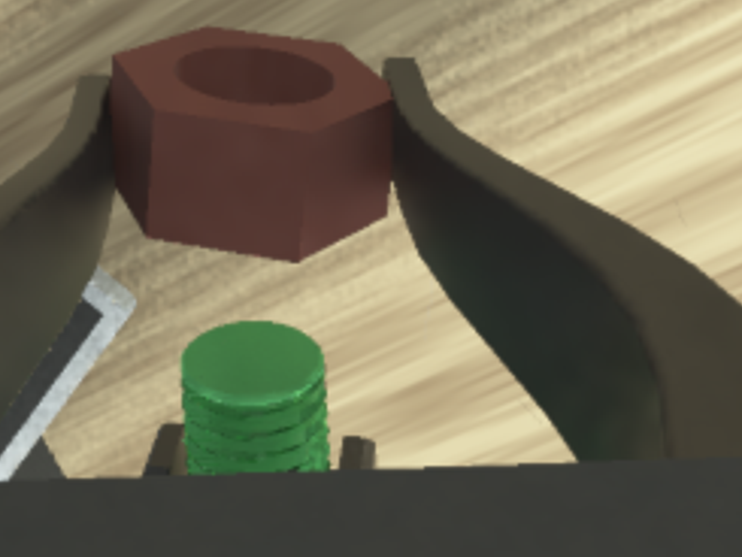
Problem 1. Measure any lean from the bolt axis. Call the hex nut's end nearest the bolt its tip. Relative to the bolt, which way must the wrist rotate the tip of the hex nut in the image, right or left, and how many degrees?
Right, 8.0 degrees
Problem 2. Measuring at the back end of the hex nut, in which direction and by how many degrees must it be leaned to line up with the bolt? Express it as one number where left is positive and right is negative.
+8.0°
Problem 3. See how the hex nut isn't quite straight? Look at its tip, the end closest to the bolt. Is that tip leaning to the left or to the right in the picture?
Left
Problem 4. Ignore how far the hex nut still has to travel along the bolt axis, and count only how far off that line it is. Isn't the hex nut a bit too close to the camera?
No
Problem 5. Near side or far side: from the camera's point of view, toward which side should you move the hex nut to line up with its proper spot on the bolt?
Near side
